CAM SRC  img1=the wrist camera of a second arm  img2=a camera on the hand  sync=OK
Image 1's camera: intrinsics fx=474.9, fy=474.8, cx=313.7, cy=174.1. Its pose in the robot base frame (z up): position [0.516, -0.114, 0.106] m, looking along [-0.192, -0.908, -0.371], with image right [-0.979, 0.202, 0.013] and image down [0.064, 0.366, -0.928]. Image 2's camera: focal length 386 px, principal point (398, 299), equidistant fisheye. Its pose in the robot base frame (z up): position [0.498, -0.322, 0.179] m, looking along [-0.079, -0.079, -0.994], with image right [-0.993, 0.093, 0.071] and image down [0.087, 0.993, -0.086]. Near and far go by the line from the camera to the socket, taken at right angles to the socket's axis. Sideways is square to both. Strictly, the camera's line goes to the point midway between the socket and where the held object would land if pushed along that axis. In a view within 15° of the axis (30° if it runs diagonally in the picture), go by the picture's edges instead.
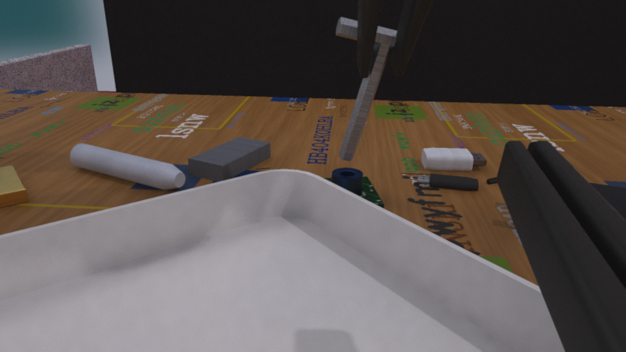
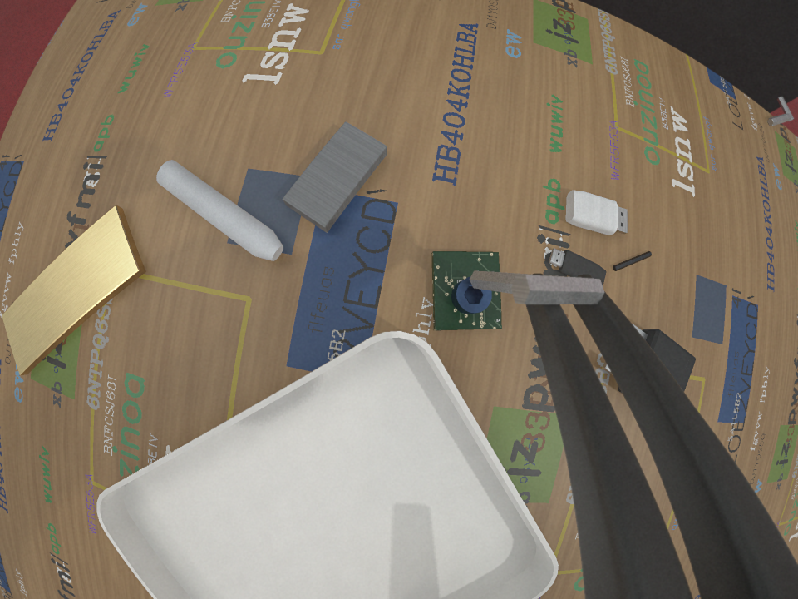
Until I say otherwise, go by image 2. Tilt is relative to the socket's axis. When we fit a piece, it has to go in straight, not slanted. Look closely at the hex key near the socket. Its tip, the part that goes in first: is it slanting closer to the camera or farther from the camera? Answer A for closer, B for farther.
A

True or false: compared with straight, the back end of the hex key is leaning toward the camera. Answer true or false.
false

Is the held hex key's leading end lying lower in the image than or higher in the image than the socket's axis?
higher

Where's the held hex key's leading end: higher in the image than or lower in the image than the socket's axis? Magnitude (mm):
higher, 5.4 mm

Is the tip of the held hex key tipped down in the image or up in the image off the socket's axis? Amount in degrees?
up, 14.4°

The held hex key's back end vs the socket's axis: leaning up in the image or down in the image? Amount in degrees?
down, 14.4°
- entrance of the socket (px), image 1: (347, 173)
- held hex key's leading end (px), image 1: (345, 157)
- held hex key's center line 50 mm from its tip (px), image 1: (375, 66)
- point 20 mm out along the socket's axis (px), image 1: (348, 136)
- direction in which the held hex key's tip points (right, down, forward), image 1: [-0.25, 0.83, 0.49]
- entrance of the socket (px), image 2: (474, 294)
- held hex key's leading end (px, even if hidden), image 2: (477, 279)
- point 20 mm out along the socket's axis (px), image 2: (487, 289)
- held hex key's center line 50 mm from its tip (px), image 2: (553, 287)
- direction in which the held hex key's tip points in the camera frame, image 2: [-0.29, -0.09, 0.95]
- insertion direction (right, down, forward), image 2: [-0.07, 0.09, 0.99]
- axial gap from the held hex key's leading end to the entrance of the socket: 6.6 mm
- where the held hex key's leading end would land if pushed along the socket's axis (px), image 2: (473, 281)
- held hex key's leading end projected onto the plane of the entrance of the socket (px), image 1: (345, 169)

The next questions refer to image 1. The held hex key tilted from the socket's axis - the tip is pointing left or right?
left

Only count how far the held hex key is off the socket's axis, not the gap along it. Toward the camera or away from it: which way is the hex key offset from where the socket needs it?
Away
